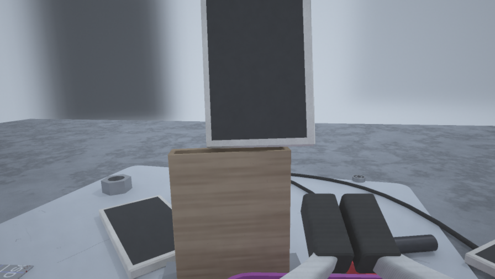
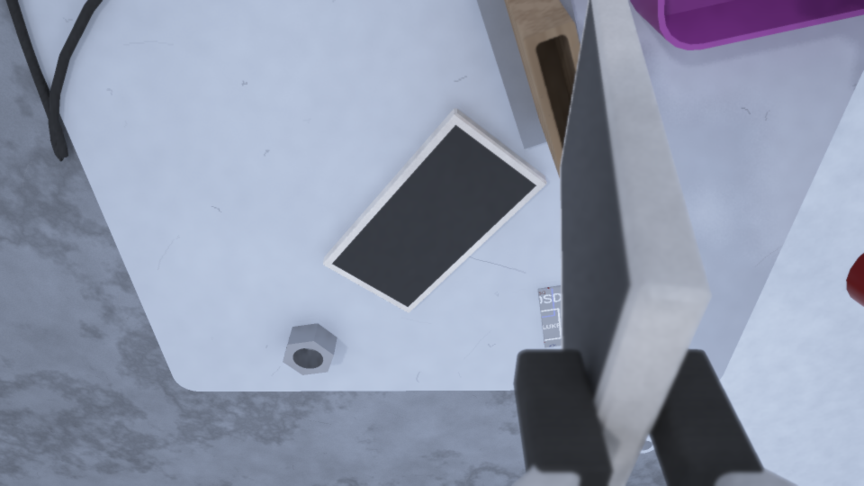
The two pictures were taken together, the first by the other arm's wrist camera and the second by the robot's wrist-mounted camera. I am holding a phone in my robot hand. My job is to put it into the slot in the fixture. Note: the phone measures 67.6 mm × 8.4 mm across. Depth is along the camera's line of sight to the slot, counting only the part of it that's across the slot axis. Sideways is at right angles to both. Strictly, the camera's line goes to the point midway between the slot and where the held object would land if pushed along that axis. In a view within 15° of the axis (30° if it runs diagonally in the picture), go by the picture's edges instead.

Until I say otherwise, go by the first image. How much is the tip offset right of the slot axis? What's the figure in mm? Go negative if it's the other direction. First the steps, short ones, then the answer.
Tip at [259, 147], slot at [230, 149]
Gap along the axis ≈ 2.8 mm
Pushed straight in, it lands at [259, 151]
Its miss has a component of 28.8 px right
Scale that way ≈ 1.59 px/mm
Offset = 28.8 / 1.59 = 18.1 mm
Answer: 18.1

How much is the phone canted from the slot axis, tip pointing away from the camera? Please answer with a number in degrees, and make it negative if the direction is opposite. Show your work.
If it were straight, the phone would be seen about 77° from end-on
It's seen about 87° from end-on
Its tail end leans 87 - 77 = 10° away from the camera, so its tip points toward the camera
Answer: -10

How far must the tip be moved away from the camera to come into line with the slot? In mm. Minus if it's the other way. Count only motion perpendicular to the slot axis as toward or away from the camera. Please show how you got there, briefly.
The first image: tip at [259, 147], slot at [230, 149]
The second image: tip at [586, 83], slot at [574, 133]
Let g be the gap along the axis, d the offset away from the first image's camera, and s the offset to the right in the first image
s ≈ 18.1 mm
In the first image it looks 1.1 mm out along the axis: 0.97 g + 0.23 d - 0.01 s = 1.1
In the second image it looks 9.8 mm across the axis (right is positive): -0.98 d + 0.22 s = 9.8
Solving: g = 2.7 mm, d = -5.9 mm
Answer: 5.9

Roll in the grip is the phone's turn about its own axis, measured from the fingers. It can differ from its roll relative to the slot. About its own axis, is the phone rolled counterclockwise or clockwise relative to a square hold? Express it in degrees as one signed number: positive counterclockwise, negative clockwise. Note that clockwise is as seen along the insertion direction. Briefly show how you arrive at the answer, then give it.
Across its tip, its midline runs from [210, 148] to [313, 145]
Square in the fingers, that would run from [210, 148] to [313, 145]
So it's rolled about 0°
Answer: 0

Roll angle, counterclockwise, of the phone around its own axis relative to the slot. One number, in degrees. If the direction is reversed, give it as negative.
-21

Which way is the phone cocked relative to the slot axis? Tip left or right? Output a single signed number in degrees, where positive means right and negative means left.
1
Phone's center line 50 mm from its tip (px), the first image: [256, 65]
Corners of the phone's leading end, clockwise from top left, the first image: [208, 148], [212, 147], [313, 145], [312, 146]
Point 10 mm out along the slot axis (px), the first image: [229, 134]
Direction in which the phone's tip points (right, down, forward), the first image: [0.04, 1.00, 0.02]
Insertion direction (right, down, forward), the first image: [0.02, 0.98, 0.20]
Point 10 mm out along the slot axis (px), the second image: [580, 146]
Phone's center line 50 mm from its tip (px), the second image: [594, 167]
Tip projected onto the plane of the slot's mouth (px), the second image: [585, 80]

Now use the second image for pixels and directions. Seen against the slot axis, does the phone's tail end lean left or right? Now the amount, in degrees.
Left, 10°

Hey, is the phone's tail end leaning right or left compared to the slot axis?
Left
